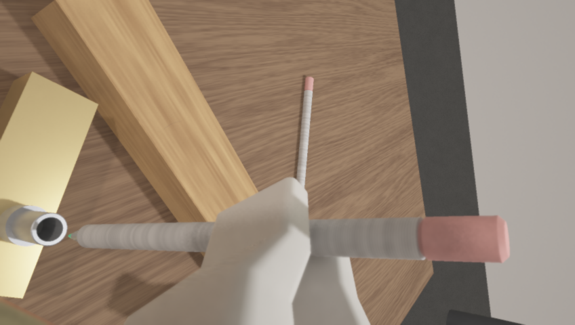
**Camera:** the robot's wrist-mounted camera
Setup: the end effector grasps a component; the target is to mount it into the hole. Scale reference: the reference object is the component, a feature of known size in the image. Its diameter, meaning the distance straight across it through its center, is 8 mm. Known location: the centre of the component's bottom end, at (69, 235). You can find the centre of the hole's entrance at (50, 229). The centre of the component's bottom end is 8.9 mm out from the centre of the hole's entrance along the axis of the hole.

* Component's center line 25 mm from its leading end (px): (108, 236)
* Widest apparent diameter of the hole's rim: 28 px
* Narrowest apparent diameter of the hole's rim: 24 px
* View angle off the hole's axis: 21°
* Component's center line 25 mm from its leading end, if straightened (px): (101, 241)
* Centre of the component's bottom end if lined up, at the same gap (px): (59, 231)
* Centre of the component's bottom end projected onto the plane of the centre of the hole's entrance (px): (59, 234)
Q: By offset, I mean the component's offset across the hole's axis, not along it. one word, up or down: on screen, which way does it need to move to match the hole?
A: up
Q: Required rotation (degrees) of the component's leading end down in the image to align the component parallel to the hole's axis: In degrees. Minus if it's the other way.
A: -5
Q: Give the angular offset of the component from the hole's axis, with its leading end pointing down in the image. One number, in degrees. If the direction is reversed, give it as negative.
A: 5
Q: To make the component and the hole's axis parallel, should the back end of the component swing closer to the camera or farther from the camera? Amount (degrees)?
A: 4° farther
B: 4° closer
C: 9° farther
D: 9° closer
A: B
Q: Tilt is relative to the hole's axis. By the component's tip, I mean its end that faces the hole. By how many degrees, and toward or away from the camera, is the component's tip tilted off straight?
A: 4 degrees, toward the camera.
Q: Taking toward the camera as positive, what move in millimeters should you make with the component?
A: 4 mm
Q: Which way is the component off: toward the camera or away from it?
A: Away from the camera, 4 mm.
